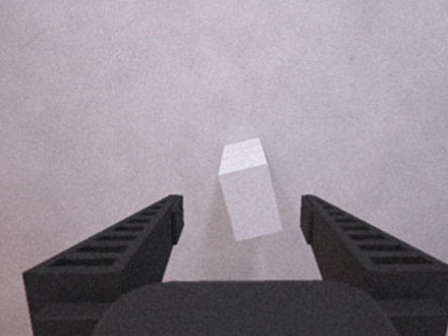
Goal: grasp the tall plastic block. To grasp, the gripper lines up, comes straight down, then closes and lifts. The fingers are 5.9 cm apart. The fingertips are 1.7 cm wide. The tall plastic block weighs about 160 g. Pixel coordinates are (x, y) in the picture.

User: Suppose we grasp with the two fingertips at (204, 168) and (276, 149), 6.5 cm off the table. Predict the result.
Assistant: It's held firmly, and lifts cleanly.
